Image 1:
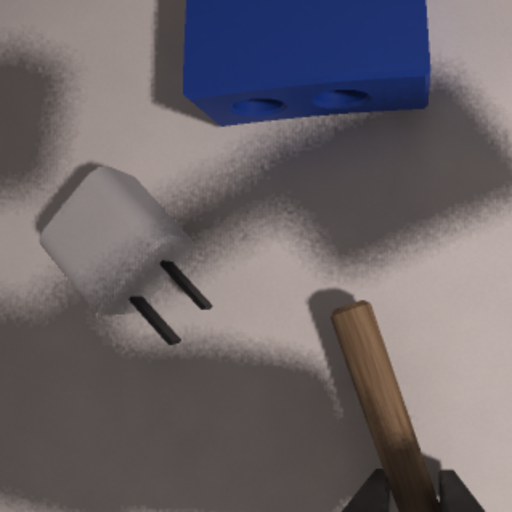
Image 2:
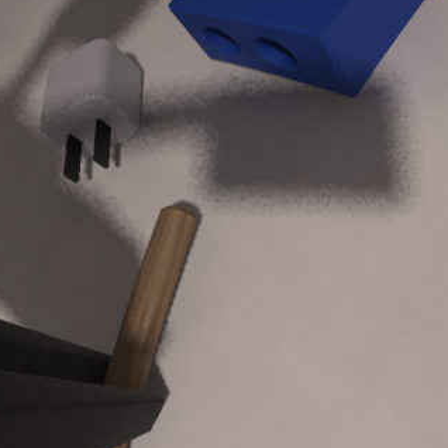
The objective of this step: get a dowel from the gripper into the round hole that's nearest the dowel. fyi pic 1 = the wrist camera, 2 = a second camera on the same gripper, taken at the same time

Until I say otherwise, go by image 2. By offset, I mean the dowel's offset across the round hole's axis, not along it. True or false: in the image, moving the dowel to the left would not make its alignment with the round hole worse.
True
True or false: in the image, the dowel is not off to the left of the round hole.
True
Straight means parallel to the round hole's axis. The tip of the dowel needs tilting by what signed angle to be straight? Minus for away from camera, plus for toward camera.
+11°
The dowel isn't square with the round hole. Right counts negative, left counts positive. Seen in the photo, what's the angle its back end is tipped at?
-11°
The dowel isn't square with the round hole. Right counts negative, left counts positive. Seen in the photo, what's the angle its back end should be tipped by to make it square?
11°
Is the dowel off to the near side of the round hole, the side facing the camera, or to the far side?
far
